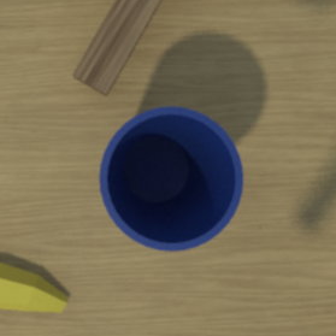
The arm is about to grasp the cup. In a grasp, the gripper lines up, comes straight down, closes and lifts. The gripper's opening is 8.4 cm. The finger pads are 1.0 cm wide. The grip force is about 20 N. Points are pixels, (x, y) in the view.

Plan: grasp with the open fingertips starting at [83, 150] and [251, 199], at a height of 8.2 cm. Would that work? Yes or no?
Yes
